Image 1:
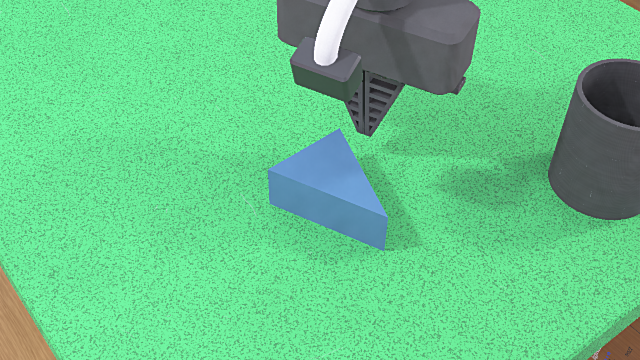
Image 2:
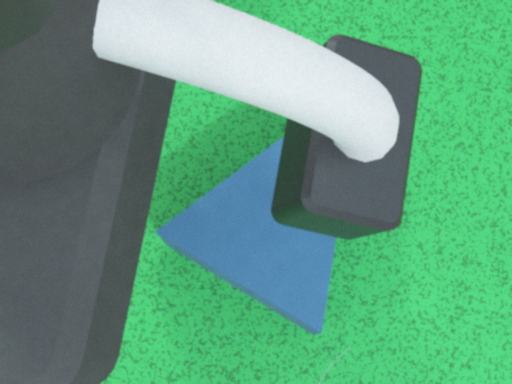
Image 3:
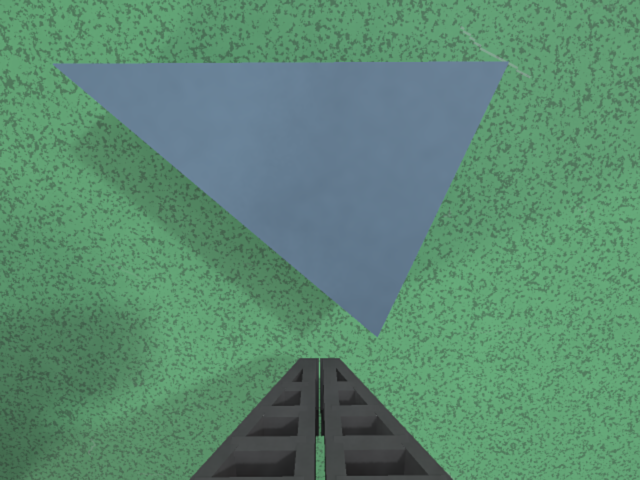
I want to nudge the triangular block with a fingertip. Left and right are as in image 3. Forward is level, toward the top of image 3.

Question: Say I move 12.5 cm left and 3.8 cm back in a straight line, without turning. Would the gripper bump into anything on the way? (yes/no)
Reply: yes
